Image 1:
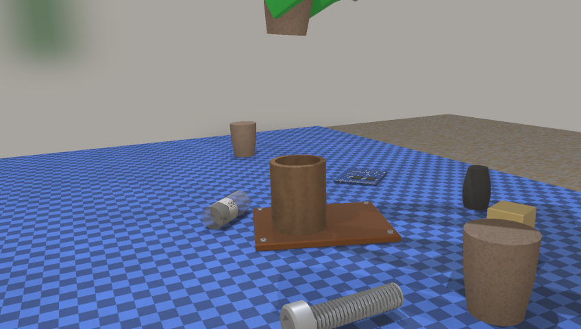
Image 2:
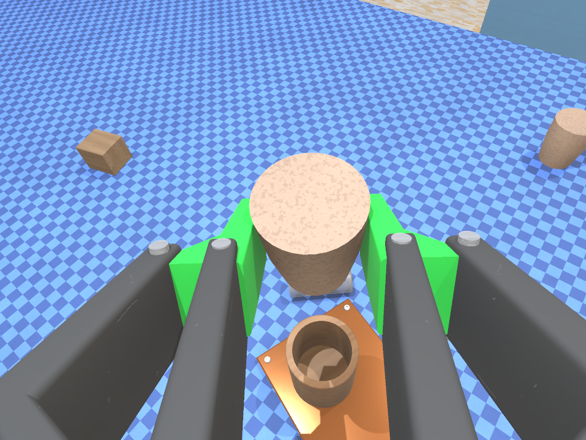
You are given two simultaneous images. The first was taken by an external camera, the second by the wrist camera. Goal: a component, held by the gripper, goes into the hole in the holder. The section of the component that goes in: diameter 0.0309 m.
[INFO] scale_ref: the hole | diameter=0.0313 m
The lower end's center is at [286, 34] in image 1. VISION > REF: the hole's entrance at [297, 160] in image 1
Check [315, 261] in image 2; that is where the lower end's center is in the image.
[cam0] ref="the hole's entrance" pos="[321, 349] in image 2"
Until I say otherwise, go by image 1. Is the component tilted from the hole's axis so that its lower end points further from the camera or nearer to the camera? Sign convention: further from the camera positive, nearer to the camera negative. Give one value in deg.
4
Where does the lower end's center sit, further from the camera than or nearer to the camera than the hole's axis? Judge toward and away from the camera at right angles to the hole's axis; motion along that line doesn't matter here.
Further
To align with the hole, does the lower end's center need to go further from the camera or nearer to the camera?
Nearer
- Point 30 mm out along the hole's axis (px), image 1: [296, 116]
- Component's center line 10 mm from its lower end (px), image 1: [287, 18]
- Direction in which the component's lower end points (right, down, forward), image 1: [-0.05, 0.96, 0.29]
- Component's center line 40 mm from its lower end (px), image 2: [309, 201]
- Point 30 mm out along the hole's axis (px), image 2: [321, 328]
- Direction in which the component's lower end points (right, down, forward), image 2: [0.09, 0.51, 0.85]
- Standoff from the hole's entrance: 83 mm
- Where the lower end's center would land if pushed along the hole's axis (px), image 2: [318, 340]
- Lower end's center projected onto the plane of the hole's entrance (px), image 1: [290, 160]
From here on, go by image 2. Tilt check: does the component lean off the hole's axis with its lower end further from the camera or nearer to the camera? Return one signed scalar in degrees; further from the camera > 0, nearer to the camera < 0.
6
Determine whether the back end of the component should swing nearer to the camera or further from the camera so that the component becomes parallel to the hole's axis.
Further
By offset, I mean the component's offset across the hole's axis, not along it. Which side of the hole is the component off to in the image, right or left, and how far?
Left, 1 mm
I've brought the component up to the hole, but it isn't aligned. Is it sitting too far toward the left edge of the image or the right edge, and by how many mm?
The left edge, 1 mm
